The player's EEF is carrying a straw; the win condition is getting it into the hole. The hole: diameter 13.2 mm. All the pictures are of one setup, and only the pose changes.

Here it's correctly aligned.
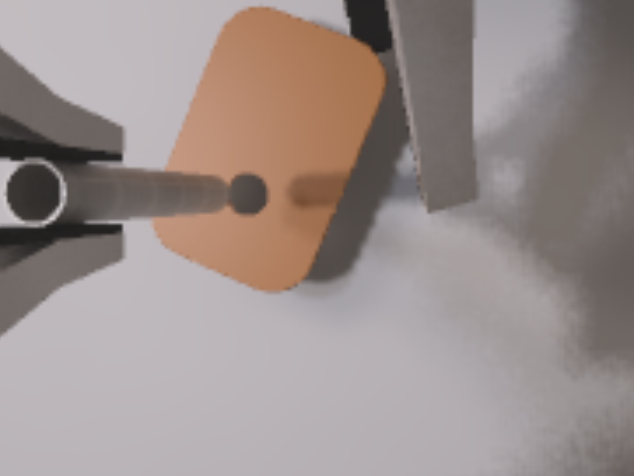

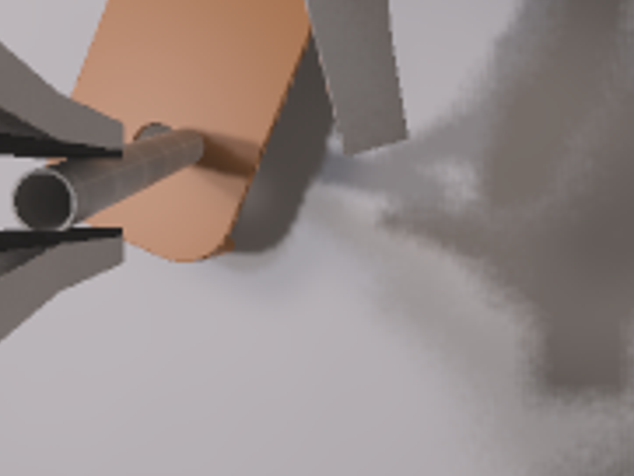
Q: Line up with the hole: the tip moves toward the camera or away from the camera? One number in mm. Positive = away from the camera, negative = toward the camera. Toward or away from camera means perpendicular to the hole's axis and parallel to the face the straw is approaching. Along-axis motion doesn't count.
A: 8.7

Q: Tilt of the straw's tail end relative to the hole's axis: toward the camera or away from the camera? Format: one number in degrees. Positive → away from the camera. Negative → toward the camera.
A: -6
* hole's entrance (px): (155, 147)
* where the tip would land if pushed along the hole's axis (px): (188, 147)

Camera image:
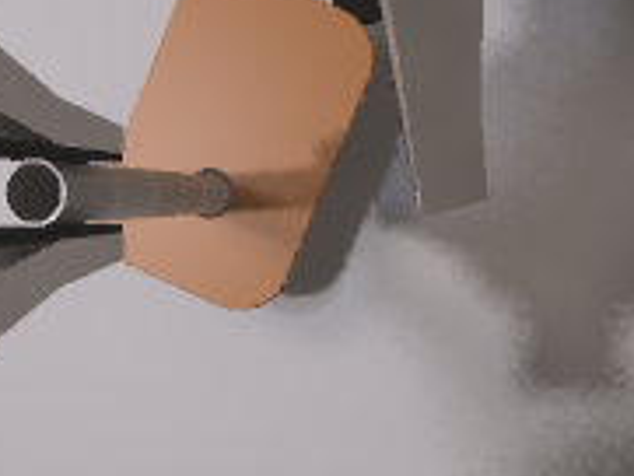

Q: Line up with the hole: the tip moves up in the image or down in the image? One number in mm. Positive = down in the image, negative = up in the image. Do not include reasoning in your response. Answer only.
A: -0.2

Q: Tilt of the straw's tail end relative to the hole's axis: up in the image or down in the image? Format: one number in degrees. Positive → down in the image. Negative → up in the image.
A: 0
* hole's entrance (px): (209, 193)
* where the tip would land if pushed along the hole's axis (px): (211, 194)

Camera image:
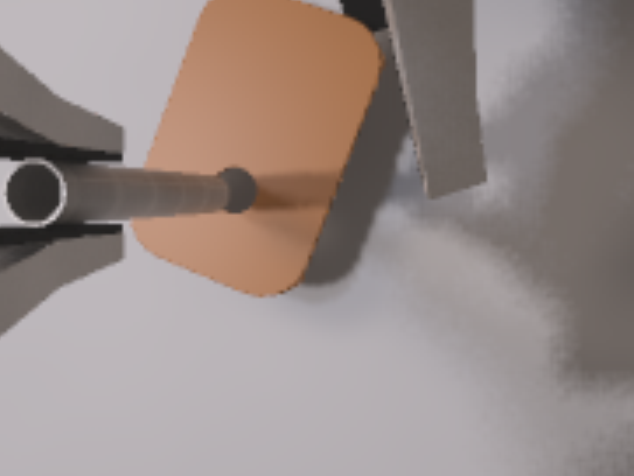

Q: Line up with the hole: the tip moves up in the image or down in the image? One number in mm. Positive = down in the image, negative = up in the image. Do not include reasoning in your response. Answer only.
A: -1.5

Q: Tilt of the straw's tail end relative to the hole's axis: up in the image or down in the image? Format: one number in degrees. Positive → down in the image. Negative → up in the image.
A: 1
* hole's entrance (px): (234, 190)
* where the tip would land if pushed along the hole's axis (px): (231, 195)

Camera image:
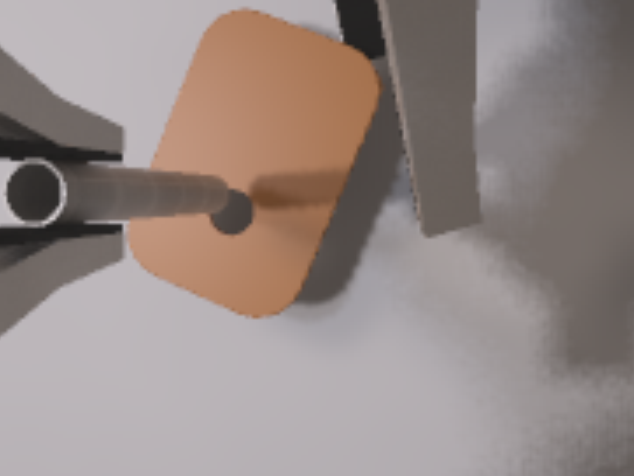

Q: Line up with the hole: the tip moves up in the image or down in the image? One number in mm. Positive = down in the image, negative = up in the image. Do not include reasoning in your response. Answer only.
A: 5.1

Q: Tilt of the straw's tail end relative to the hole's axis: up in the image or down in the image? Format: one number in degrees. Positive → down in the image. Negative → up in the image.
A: 0
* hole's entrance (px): (231, 212)
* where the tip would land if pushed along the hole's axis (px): (232, 194)

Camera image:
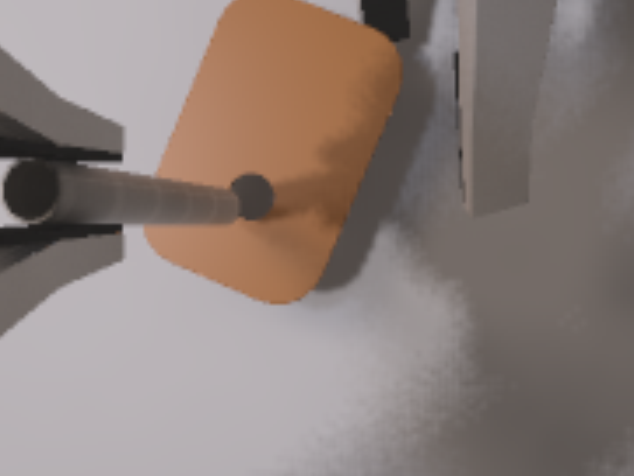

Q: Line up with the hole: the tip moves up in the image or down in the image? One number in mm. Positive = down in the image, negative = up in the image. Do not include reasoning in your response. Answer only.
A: -2.7

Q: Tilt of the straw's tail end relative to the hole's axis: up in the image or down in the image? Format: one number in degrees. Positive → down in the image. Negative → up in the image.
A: -2
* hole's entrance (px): (250, 196)
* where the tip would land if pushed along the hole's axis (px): (233, 206)

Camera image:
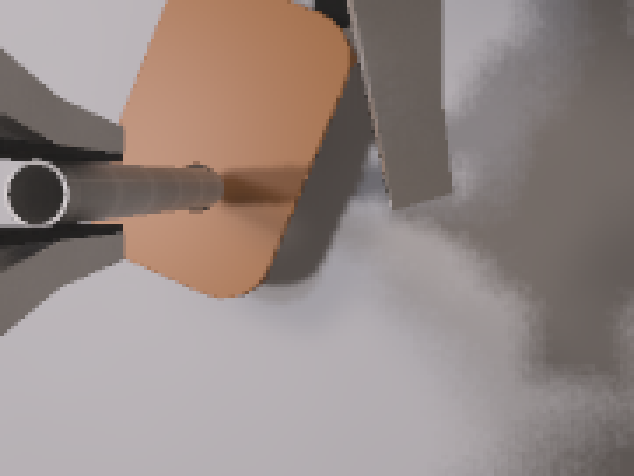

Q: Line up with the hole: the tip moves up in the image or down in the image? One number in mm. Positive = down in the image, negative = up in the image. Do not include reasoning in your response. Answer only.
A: 0.0

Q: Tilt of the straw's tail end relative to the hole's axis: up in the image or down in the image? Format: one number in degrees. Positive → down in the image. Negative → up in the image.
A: 1
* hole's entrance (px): (196, 187)
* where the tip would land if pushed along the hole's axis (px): (216, 187)

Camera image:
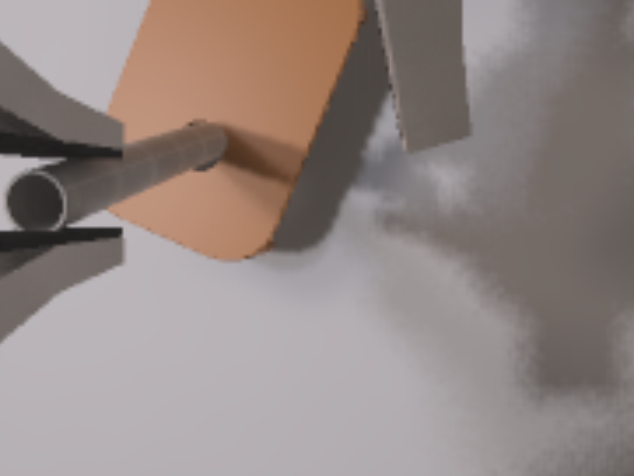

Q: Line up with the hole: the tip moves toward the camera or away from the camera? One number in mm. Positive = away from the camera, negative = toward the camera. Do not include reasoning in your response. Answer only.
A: 2.9

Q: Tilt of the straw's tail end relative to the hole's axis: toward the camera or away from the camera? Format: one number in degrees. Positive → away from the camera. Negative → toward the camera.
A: -2
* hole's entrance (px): (200, 145)
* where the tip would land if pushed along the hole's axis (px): (212, 141)
